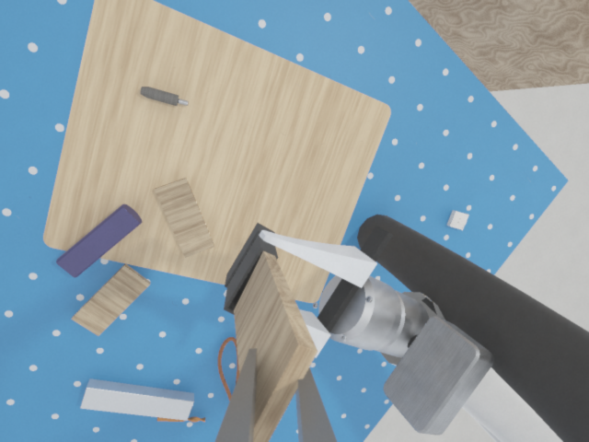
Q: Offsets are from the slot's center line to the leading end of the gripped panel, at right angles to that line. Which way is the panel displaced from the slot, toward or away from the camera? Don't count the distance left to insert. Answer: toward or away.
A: toward
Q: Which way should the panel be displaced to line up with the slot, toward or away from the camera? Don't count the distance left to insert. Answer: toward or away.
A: away
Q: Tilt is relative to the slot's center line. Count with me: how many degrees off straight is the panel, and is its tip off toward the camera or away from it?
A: 3 degrees, toward the camera.
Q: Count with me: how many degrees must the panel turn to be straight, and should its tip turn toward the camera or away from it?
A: 3 degrees, away from the camera.
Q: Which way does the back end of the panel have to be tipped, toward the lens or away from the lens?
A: Toward the lens
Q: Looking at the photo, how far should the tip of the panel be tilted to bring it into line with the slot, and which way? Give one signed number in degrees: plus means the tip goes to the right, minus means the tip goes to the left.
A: 5°
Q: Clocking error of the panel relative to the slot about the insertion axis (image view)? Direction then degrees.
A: CCW 5 deg
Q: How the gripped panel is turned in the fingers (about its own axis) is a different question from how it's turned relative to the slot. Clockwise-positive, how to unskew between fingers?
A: -26°
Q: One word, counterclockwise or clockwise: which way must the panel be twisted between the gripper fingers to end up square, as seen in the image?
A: counterclockwise
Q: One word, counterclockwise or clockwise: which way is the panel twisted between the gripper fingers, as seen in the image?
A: clockwise
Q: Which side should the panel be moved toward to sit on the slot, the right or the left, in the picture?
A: left
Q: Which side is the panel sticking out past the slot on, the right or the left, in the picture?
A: right
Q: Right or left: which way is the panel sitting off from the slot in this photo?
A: right
